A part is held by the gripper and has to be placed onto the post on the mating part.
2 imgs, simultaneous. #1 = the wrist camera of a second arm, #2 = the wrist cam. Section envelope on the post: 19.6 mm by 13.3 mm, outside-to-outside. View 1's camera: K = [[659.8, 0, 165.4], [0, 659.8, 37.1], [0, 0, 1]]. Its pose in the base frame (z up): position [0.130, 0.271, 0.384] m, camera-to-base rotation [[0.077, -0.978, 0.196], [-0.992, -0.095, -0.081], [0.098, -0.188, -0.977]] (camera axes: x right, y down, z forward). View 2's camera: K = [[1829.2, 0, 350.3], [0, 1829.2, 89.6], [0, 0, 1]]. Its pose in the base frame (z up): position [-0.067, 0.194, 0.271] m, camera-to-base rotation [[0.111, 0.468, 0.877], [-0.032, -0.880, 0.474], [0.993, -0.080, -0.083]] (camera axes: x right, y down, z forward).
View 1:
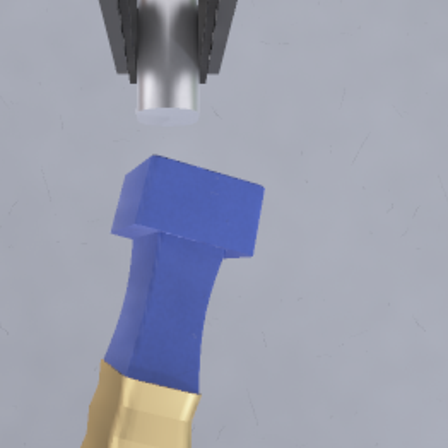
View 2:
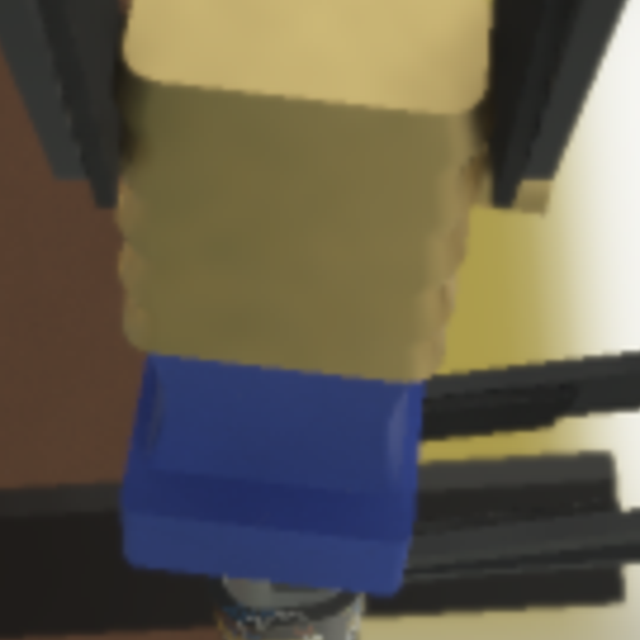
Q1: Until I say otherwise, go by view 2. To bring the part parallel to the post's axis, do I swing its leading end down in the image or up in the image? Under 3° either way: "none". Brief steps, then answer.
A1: Leading end at (273, 481)
50 mm back along its center line: (294, 226)
If it were straight, that would be at (264, 349)
The difference has a component of 128.6 px up in the image
At about 10.98 px/mm, that's 128.6 / 10.98 = 11.7 mm
Its back end leans asin(11.7 / 50) = 14° that way, so its leading end points down in the image
Final answer: up

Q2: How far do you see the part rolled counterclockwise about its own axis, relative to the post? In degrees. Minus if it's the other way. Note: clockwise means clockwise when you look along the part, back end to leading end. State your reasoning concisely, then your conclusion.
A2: Across its leading end, its midline runs from (139, 466) to (407, 497)
Matched to the post, that would run from (138, 496) to (406, 467)
So it's rolled about 14° clockwise
Final answer: -14

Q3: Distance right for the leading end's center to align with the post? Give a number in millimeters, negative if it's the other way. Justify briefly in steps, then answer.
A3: Leading end at (273, 481), post at (282, 465)
Gap along the axis ≈ 13.1 mm
Pushed straight on, it lands at (275, 506)
Its miss has a component of 6.6 px left
Scale that way ≈ 8.56 px/mm
Offset = 6.6 / 8.56 = 0.8 mm
Final answer: 0.8

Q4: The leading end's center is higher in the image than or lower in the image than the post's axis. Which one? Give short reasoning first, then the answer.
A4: Leading end at (273, 481), post at (282, 465)
Gap along the axis ≈ 13.1 mm
Pushed straight on, it lands at (275, 506)
Its miss has a component of 41.2 px down in the image
Scale that way ≈ 8.54 px/mm
Offset = 41.2 / 8.54 = 4.8 mm
Final answer: lower

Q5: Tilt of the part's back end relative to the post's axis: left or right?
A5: right

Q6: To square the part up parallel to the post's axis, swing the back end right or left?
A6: left

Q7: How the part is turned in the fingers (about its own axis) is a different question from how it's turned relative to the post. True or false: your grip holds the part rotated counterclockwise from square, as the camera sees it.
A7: False

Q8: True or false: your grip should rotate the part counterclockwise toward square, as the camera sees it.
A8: True
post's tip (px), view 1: (167, 117)
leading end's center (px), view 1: (189, 180)
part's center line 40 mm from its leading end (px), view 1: (144, 388)
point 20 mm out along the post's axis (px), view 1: (167, 213)
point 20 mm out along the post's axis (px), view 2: (280, 422)
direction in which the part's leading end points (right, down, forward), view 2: [-0.07, 0.62, 0.78]
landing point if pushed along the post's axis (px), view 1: (189, 118)

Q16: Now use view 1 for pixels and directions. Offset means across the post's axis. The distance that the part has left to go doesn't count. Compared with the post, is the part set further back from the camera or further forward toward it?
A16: Further back
